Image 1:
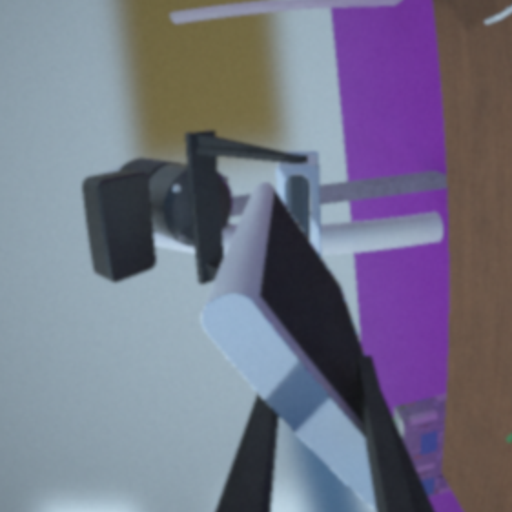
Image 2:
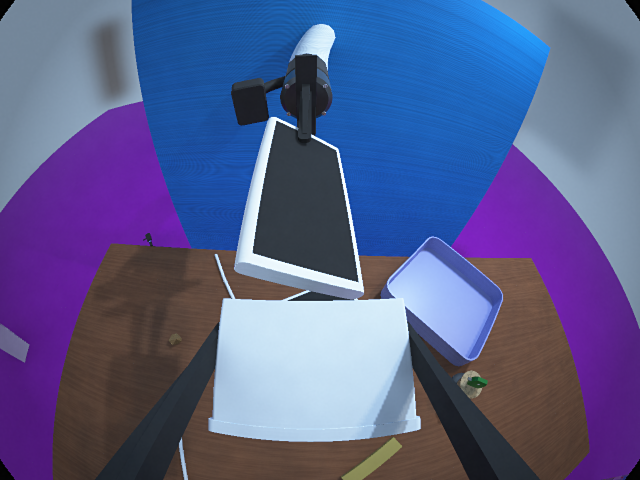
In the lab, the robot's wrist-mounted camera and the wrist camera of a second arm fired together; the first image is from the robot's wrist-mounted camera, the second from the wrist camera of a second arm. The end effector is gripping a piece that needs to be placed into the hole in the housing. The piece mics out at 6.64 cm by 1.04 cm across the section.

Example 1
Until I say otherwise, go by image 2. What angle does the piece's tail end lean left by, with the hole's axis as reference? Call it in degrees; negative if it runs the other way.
2

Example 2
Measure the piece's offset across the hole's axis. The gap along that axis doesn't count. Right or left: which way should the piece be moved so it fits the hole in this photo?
right

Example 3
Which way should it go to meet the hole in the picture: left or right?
Right

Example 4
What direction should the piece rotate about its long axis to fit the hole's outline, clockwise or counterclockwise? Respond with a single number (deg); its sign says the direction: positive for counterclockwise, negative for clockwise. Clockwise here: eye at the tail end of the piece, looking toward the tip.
-31

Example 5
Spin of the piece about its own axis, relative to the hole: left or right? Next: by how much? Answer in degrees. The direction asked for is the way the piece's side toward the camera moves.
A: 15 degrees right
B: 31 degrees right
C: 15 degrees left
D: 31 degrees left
B

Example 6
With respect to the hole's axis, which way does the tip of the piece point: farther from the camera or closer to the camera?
closer

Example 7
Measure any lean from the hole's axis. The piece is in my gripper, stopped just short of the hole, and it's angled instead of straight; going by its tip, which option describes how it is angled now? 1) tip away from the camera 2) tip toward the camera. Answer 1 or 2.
2

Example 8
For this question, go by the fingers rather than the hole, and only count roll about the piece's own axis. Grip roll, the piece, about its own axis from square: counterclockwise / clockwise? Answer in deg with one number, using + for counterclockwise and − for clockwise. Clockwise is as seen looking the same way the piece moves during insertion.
32
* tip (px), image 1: (298, 242)
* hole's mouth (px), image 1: (299, 242)
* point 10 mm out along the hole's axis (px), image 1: (298, 248)
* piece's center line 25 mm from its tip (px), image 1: (300, 259)
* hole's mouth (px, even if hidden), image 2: (313, 308)
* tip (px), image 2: (305, 284)
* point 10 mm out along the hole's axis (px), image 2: (313, 287)
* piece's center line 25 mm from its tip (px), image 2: (305, 240)
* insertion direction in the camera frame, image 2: [0.02, 0.84, -0.55]
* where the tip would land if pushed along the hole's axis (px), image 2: (305, 308)
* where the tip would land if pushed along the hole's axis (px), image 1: (299, 235)

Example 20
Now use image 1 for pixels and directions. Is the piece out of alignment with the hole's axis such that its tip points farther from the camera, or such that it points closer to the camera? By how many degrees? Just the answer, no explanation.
2 degrees farther

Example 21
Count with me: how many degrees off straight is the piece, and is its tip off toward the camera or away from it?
2 degrees, away from the camera.

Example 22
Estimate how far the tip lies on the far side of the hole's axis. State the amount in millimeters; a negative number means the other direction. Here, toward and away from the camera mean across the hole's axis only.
-3.2
